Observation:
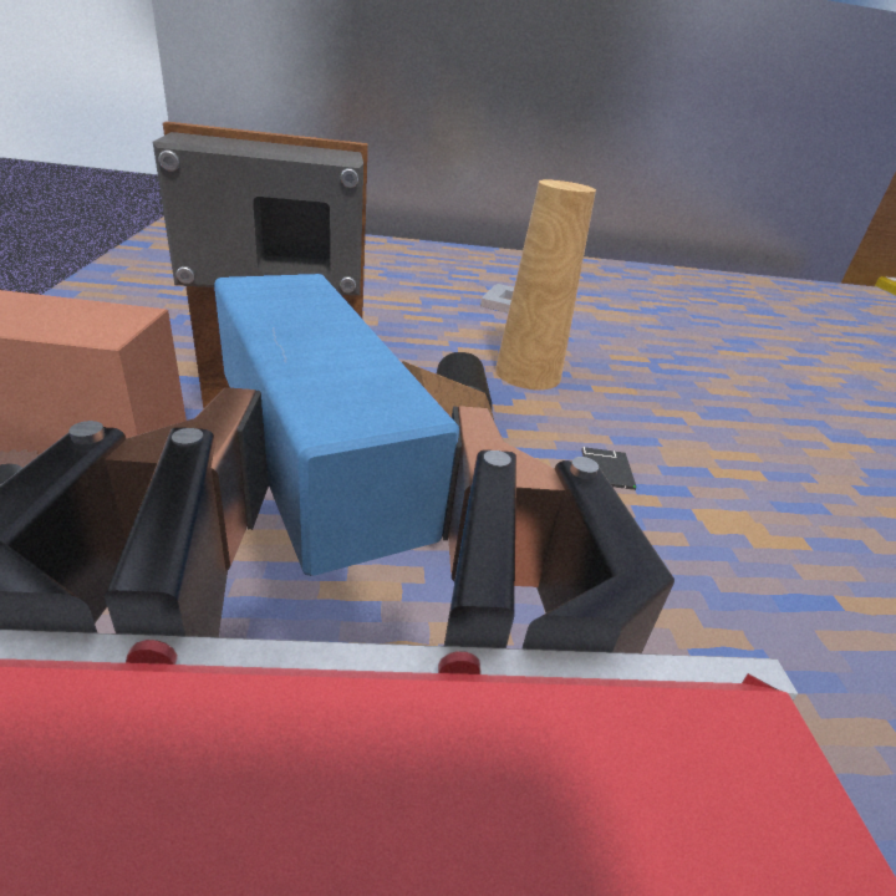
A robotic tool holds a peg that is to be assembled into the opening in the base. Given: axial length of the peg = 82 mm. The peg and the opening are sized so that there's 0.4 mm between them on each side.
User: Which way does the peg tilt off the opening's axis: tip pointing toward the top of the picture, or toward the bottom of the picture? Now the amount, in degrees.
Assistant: Up, 3°
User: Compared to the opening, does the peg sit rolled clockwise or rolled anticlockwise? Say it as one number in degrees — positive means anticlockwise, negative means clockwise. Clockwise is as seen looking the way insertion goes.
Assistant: 0
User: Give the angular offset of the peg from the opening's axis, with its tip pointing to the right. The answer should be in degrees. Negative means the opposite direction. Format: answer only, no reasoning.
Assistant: -18
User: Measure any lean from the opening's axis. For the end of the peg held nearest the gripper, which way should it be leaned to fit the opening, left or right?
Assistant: left
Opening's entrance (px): (293, 238)
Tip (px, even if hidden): (273, 325)
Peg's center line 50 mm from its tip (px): (328, 415)
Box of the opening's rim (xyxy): [252, 195, 330, 276]
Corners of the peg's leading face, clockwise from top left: (218, 280), (320, 276), (320, 363), (228, 373)
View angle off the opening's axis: 15°
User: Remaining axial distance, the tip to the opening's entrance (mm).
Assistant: Can't tell exactly when looking along the axis: about 71 to 98 mm. A look from the side would settle it.
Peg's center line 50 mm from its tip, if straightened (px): (253, 418)
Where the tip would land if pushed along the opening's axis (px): (293, 237)
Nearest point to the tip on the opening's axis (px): (273, 326)
